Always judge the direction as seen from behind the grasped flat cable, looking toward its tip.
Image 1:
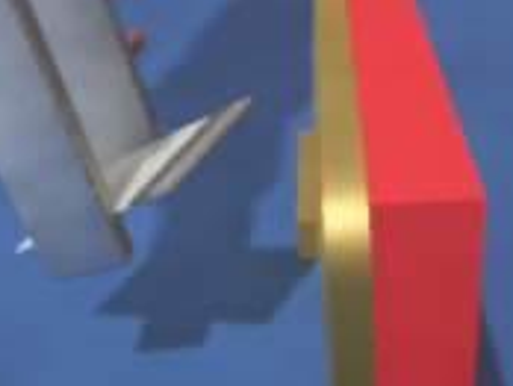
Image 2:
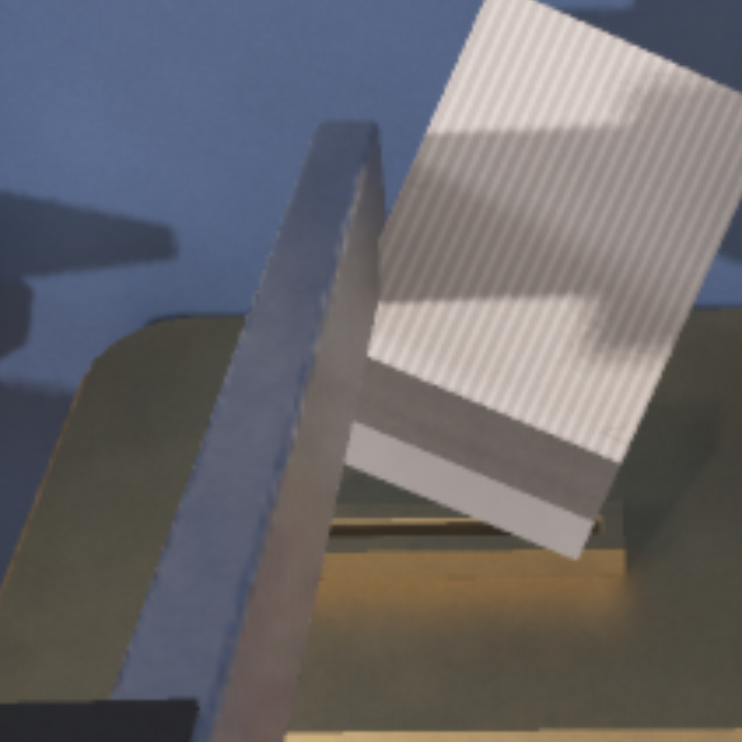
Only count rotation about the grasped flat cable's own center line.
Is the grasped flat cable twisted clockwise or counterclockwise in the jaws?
counterclockwise
